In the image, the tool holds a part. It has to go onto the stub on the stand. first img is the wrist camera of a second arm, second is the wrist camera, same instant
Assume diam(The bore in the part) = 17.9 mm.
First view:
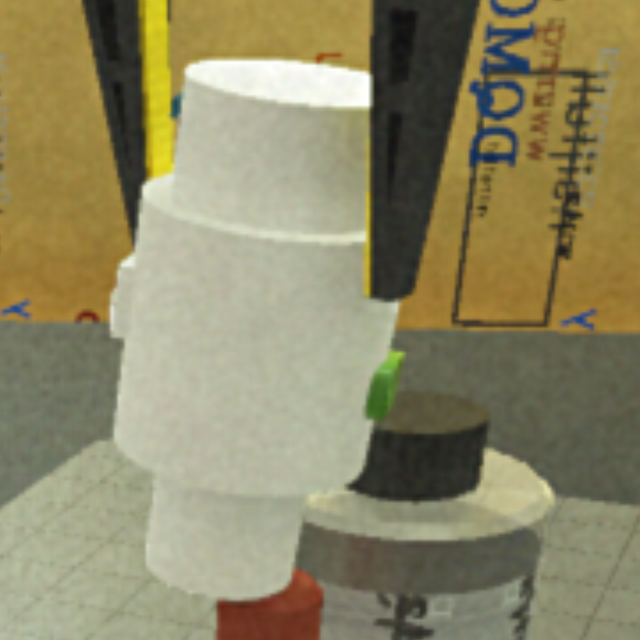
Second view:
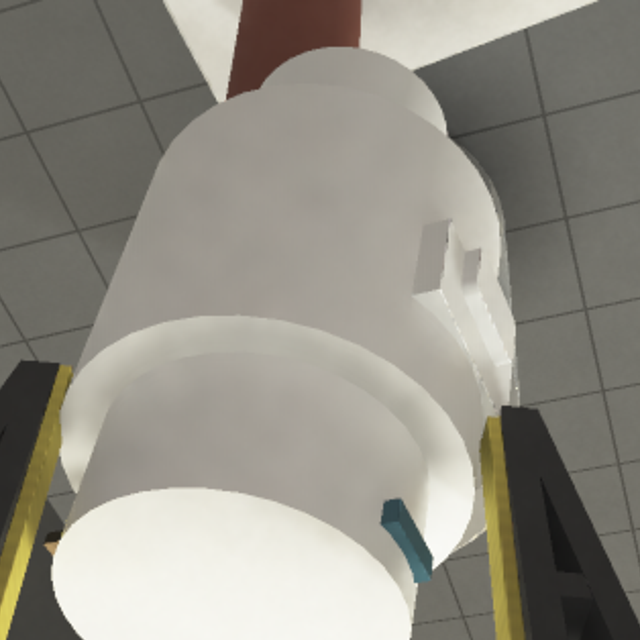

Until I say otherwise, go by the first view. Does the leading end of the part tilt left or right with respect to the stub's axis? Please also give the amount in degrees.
6.0° left

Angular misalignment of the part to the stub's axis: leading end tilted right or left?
Left

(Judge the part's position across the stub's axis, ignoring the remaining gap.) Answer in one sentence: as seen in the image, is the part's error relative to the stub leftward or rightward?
Its error is leftward.

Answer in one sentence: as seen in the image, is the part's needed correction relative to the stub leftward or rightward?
Its needed correction is rightward.

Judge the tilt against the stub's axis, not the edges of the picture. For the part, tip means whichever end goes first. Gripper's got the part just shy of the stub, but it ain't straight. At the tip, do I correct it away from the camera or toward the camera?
Toward

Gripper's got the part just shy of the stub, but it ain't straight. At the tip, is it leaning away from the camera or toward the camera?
Away
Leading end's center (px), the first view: x=217, y=567
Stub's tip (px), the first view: x=271, y=579
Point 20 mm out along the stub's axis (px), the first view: x=281, y=454
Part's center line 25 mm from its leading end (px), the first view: x=243, y=413
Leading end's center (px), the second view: x=347, y=136
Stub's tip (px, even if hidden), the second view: x=285, y=161
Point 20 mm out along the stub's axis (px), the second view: x=274, y=264
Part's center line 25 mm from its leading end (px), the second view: x=313, y=272
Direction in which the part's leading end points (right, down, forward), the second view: [0.17, -0.73, 0.66]
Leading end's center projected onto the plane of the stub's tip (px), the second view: x=347, y=130
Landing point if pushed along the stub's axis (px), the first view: x=217, y=575

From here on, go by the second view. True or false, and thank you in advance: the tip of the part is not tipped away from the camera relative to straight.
True
